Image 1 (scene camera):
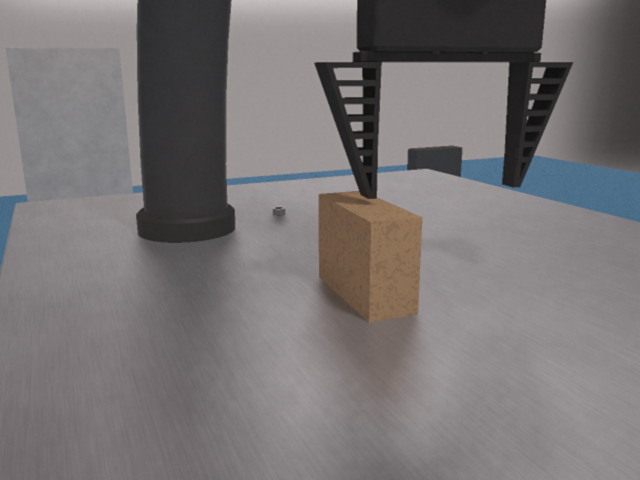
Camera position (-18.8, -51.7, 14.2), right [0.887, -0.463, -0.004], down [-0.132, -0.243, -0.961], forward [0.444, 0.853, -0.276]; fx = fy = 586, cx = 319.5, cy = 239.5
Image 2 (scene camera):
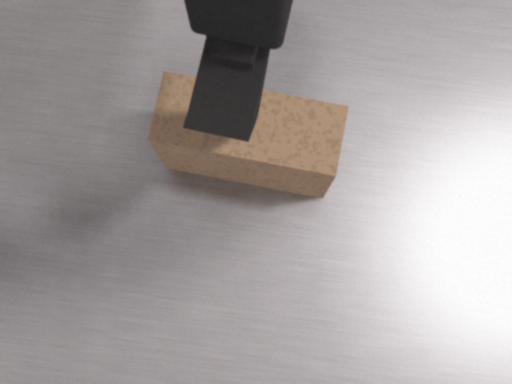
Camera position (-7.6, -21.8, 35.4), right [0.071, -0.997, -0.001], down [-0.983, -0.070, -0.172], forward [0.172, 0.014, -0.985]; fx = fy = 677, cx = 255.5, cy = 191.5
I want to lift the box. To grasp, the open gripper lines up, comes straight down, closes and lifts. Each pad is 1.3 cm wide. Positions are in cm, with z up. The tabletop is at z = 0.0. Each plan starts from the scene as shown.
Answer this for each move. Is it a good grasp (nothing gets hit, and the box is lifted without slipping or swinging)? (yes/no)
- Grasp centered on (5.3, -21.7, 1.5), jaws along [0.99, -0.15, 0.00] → no
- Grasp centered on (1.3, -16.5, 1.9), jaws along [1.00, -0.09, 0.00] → yes
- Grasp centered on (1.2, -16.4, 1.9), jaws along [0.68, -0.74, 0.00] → no
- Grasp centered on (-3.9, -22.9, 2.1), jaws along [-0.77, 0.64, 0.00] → no
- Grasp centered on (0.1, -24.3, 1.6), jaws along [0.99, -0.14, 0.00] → yes
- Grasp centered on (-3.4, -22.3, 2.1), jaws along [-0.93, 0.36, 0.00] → no
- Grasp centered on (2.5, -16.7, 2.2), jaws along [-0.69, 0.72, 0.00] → no
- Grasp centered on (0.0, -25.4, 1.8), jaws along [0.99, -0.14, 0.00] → yes
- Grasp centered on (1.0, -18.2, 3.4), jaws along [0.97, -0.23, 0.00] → yes
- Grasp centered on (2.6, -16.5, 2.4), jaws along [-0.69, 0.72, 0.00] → no
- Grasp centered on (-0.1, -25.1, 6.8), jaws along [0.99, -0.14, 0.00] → no
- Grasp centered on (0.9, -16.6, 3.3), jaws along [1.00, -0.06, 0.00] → yes
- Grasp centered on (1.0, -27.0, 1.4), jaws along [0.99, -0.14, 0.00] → no
